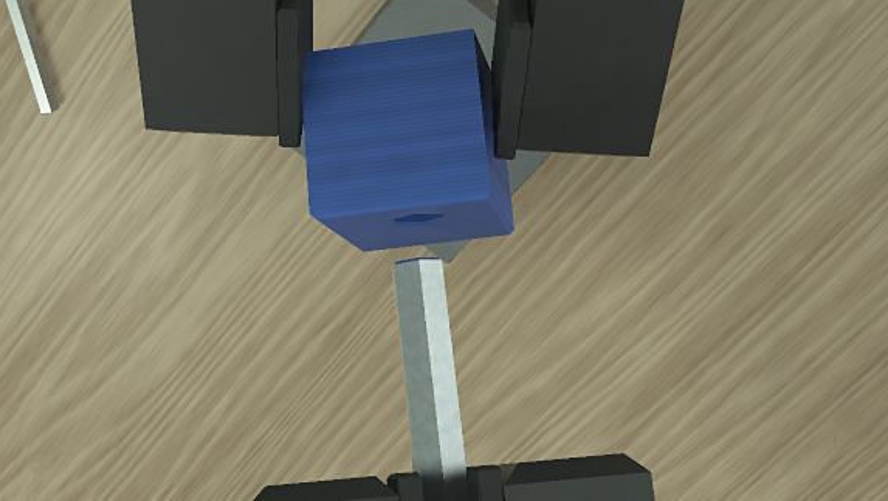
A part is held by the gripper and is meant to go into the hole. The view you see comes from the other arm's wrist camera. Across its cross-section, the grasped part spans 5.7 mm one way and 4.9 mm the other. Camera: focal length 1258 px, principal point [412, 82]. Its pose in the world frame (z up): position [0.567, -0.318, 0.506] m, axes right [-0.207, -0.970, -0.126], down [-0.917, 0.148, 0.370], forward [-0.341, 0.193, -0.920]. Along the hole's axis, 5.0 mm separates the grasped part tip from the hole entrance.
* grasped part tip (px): [416, 261]
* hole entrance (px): [418, 219]
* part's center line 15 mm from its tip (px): [432, 411]
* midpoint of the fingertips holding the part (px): [440, 469]
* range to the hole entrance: 13.5 cm
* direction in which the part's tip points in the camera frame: [-0.11, -0.95, 0.30]
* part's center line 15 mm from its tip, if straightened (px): [429, 412]
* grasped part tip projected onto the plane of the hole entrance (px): [411, 213]

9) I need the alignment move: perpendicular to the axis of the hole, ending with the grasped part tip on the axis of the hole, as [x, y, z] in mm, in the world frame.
[-2.5, 0.2, -3.2]

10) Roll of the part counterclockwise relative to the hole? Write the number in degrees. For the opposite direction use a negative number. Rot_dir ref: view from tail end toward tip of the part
-15.2

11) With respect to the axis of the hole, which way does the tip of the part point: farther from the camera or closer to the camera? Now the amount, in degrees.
0.2° farther

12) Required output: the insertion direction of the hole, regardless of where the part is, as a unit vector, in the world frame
[0.79, 0.00, -0.61]

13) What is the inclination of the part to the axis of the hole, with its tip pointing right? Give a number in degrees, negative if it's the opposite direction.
-1.3

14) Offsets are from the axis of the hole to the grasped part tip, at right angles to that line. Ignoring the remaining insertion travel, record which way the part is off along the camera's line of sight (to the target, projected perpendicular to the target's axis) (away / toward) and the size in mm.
Toward, 4.0 mm
